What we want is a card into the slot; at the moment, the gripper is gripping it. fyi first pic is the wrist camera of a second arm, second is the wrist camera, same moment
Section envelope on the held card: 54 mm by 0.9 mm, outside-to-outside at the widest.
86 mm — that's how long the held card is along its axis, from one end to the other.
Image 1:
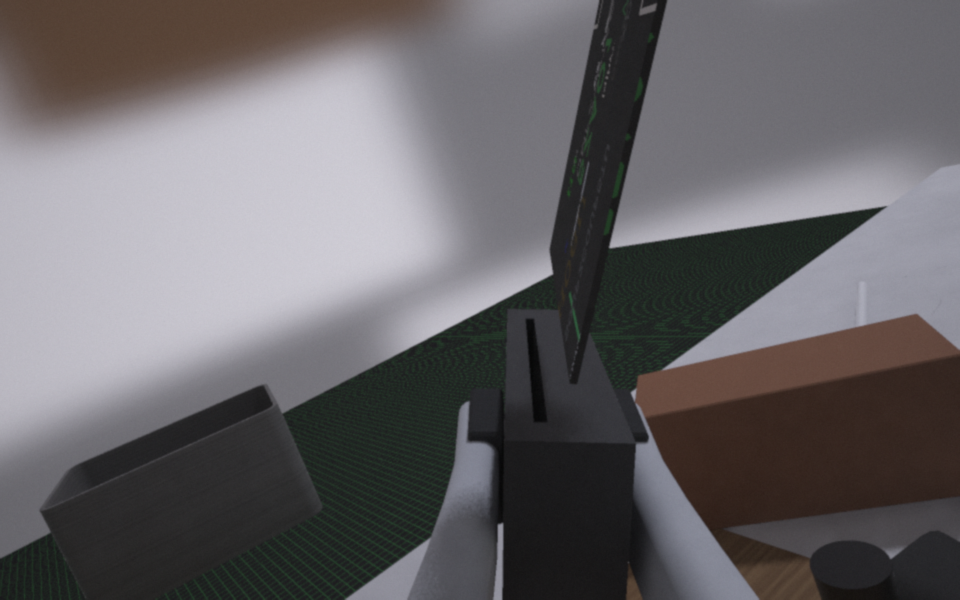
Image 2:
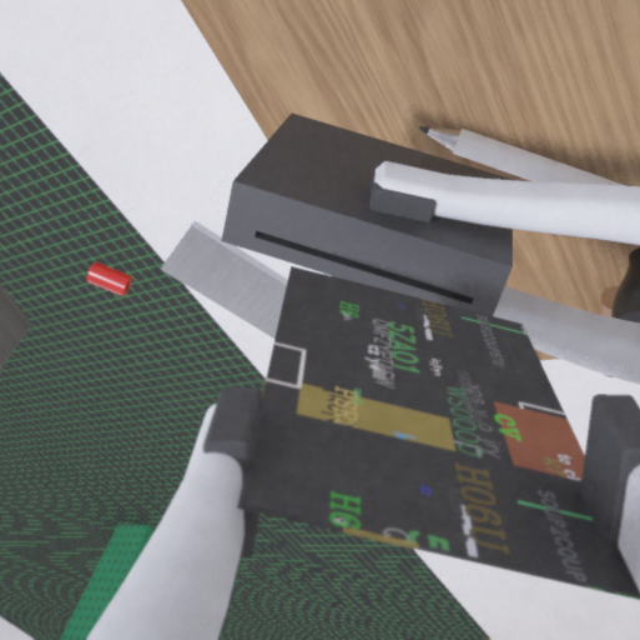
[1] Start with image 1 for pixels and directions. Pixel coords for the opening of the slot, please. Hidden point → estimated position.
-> [533, 358]
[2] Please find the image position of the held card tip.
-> [559, 301]
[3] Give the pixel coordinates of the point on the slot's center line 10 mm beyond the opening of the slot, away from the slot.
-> [535, 303]
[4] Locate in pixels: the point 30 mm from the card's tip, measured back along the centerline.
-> [602, 100]
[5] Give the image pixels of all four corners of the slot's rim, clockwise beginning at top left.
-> [525, 318], [534, 318], [547, 421], [533, 420]
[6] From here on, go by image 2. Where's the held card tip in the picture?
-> [407, 296]
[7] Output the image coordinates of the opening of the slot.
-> [363, 267]
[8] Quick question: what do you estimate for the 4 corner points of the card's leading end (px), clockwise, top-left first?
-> [297, 267], [516, 321], [515, 325], [296, 270]
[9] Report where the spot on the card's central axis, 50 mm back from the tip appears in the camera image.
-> [425, 409]
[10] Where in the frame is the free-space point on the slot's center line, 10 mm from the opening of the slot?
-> [356, 286]
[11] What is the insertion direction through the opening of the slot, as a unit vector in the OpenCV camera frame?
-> [0.19, -0.44, 0.88]
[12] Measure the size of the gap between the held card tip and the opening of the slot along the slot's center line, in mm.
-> 13 mm
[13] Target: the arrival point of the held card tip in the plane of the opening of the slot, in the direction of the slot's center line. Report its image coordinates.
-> [413, 270]
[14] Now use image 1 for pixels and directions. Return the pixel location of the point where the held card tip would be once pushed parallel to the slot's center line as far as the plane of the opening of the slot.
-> [556, 382]
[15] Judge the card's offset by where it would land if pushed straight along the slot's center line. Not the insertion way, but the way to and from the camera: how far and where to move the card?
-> 12 mm farther from the camera
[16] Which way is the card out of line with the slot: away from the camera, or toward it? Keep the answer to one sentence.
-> It is out of line toward the camera.
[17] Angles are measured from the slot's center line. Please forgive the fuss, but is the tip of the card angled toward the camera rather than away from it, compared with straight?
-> No
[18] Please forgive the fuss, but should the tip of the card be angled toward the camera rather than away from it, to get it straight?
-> Yes
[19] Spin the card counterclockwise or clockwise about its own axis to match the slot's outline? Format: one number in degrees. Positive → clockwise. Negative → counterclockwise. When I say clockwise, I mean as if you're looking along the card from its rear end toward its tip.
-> 0.1
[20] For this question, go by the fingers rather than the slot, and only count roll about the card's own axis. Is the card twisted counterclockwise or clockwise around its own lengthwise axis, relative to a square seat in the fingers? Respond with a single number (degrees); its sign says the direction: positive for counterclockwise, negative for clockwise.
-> -14.0
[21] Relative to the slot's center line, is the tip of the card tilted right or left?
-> Left
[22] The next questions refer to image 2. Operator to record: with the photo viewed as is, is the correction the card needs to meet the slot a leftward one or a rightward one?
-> Leftward
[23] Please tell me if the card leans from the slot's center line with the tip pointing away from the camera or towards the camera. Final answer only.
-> Away
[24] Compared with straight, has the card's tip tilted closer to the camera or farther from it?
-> Farther from the camera.
